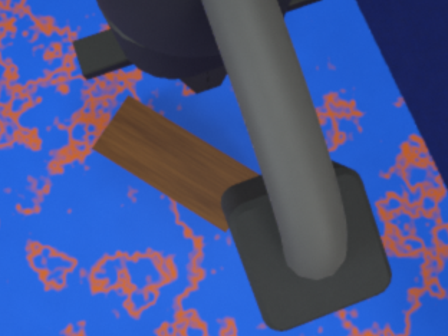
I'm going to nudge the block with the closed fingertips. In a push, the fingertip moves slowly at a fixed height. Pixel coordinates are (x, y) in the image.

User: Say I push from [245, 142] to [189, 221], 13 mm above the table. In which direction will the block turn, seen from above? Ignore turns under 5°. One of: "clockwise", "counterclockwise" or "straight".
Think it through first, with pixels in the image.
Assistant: In the image, it goes mostly down.
The center of mass is at [177, 164].
The push's line passes right of the center of mass.
Pushing down, right of the center of mass, turns it clockwise.
Answer: clockwise
